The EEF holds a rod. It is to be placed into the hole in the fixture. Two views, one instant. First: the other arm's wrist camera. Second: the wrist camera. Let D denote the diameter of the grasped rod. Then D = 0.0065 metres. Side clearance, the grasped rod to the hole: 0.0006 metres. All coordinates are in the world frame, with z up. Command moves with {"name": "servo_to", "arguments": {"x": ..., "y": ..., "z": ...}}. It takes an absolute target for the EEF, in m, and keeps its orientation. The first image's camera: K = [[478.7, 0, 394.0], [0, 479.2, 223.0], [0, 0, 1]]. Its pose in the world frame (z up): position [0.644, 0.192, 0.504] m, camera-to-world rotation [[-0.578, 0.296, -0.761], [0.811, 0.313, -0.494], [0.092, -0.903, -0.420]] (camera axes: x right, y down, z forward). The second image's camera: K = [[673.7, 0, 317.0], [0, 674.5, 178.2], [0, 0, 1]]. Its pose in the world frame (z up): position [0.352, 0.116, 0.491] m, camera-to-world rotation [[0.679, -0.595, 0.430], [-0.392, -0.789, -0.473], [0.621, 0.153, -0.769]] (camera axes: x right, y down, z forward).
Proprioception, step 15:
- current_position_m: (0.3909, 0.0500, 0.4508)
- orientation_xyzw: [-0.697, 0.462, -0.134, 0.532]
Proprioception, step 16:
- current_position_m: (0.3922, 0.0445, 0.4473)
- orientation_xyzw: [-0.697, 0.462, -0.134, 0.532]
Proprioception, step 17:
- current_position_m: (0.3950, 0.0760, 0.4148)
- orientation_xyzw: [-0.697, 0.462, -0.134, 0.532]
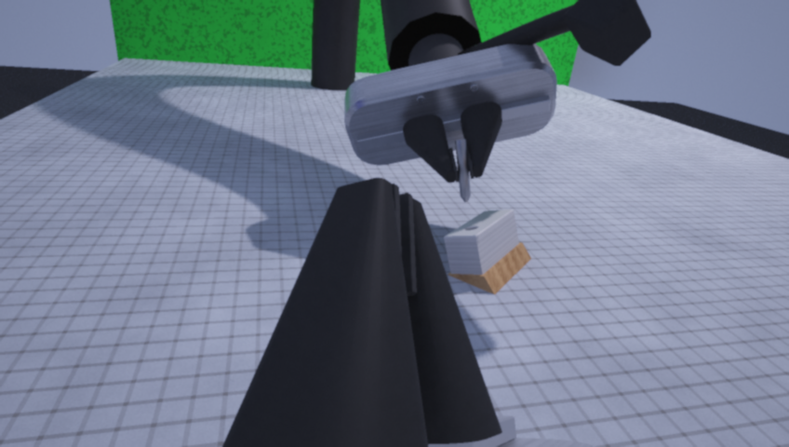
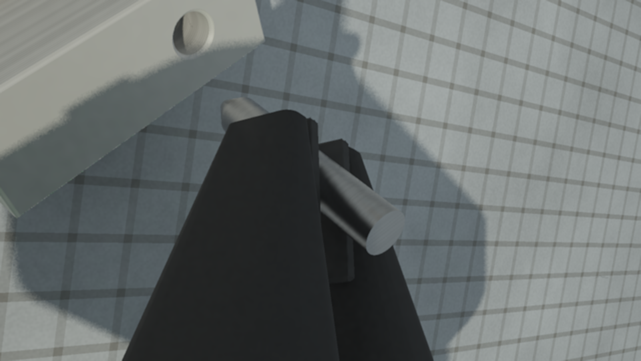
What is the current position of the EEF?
(0.3950, 0.0760, 0.4148)
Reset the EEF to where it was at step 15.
{"name": "servo_to", "arguments": {"x": 0.3909, "y": 0.0500, "z": 0.4508}}
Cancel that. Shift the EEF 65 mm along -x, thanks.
{"name": "servo_to", "arguments": {"x": 0.3300, "y": 0.0760, "z": 0.4148}}
